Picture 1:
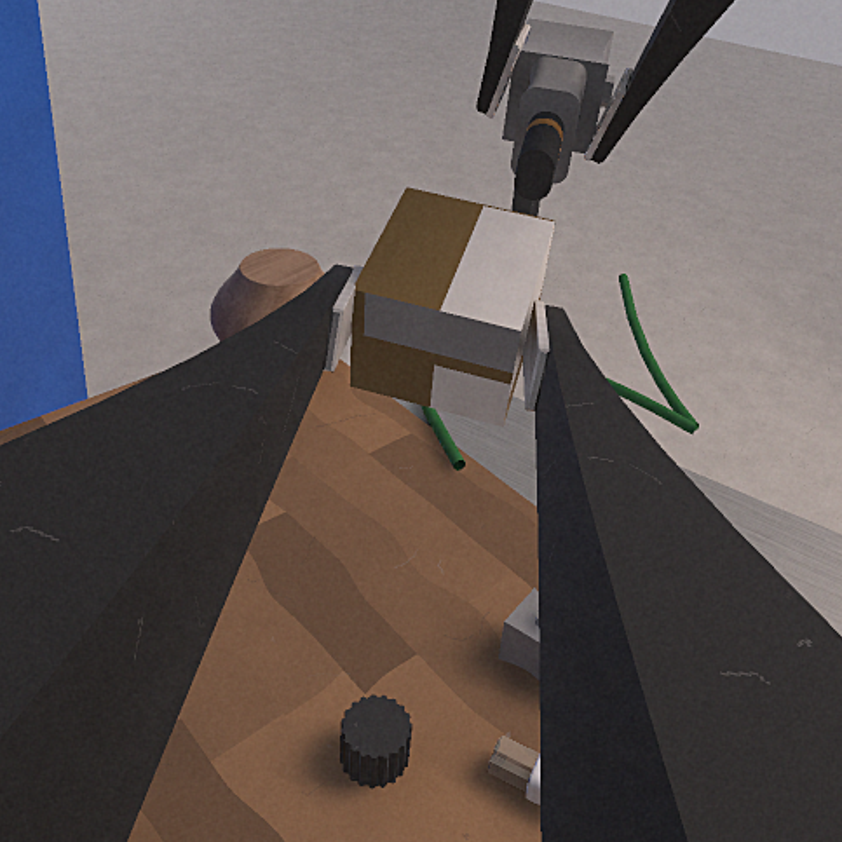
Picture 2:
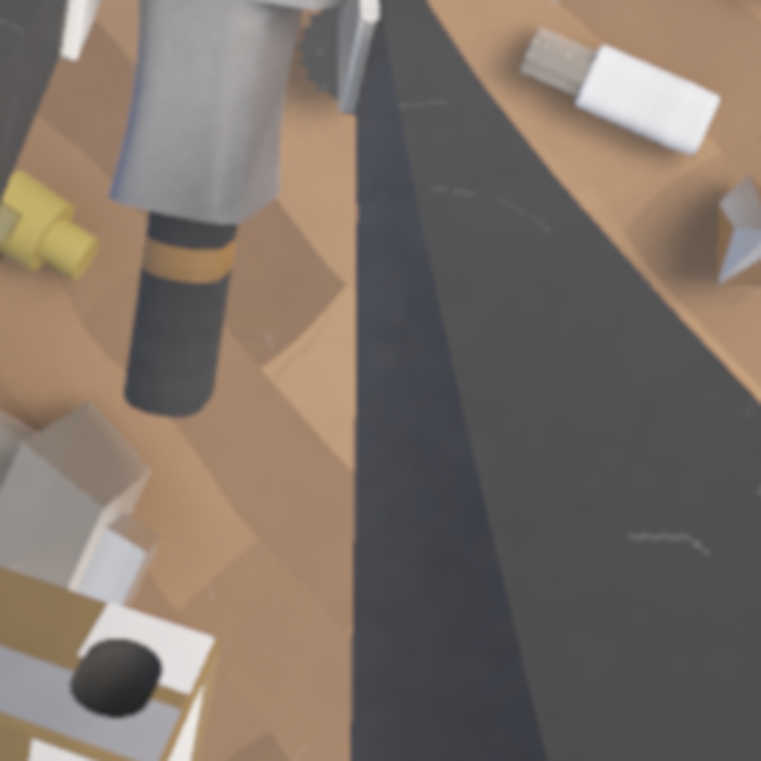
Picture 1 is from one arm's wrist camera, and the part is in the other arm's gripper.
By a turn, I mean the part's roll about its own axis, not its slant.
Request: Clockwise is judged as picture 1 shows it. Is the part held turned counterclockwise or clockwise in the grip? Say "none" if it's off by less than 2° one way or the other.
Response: counterclockwise
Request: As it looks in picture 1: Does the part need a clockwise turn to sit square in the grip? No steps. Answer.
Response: yes
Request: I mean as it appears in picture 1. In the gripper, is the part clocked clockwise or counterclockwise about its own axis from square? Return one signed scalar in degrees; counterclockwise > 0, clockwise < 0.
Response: 14
